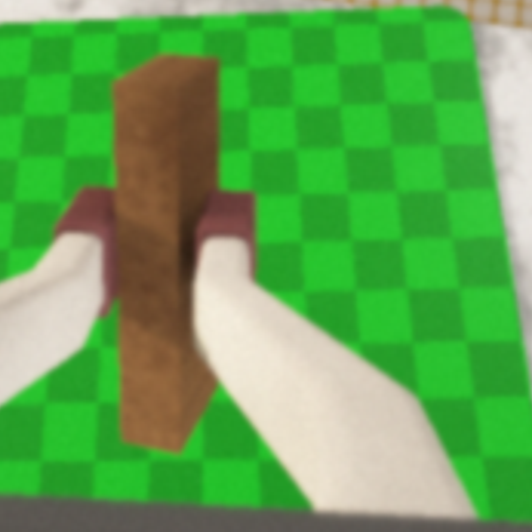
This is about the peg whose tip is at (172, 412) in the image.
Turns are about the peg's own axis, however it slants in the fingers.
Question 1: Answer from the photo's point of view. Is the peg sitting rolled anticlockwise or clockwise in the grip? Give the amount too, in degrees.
14.1° clockwise
